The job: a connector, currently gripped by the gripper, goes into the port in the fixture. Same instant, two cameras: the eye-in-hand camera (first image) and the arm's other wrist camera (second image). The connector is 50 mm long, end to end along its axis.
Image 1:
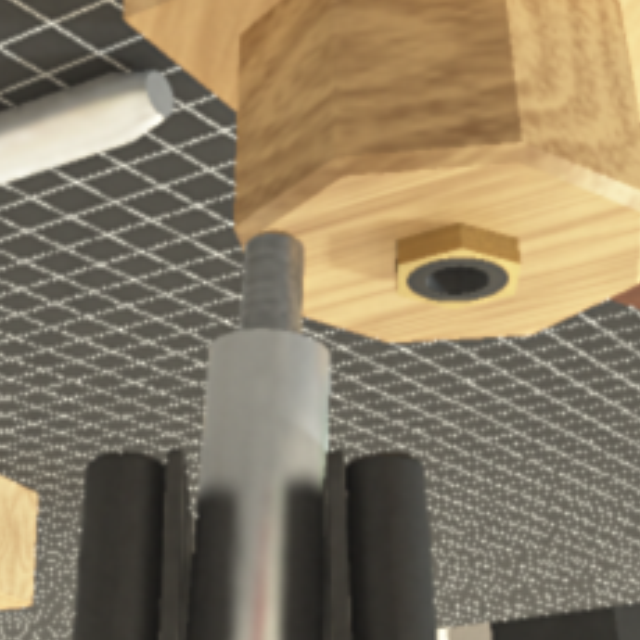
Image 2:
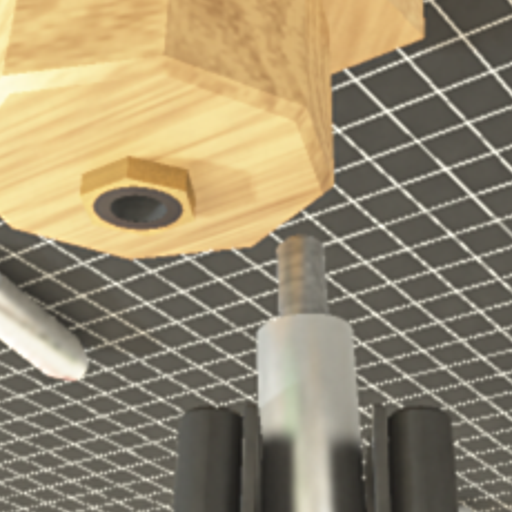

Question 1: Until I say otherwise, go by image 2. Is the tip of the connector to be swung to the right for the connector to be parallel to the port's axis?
Yes
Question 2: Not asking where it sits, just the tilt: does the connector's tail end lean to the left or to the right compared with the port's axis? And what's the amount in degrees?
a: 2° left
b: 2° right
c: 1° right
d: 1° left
b
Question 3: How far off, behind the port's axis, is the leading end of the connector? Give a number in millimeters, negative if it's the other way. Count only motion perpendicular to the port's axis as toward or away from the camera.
7
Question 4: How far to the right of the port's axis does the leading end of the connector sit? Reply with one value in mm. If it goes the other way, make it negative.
18
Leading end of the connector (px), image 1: [275, 239]
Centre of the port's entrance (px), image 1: [457, 280]
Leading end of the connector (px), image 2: [299, 242]
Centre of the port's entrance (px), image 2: [138, 208]
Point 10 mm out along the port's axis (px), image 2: [130, 293]
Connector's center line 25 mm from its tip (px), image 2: [311, 464]
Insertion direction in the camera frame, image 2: [-0.02, -0.79, 0.61]
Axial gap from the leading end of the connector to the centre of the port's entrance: 0 mm
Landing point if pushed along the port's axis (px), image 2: [299, 240]
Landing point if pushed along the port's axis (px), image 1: [275, 237]
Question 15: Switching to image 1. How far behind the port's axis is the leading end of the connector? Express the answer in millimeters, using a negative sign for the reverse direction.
-10
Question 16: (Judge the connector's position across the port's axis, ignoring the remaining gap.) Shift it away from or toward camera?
Away
